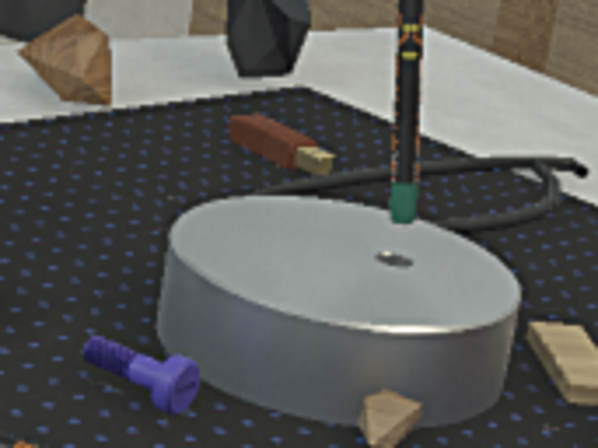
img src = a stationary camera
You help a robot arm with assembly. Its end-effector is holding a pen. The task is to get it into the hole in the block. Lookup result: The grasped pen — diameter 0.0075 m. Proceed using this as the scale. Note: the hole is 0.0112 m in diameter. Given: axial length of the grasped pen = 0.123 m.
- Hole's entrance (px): (393, 259)
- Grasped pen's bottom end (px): (403, 222)
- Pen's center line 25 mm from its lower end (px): (406, 137)
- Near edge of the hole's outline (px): (392, 265)
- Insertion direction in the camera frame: [-0.14, 0.96, 0.25]
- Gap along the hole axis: 12.3 mm
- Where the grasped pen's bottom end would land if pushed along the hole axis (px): (395, 262)
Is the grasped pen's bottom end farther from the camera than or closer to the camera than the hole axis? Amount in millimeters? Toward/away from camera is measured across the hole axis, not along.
Hard to tell from this view: probably between 8.0 mm closer and 5.0 mm farther. I'd look again from closer, or from another side.
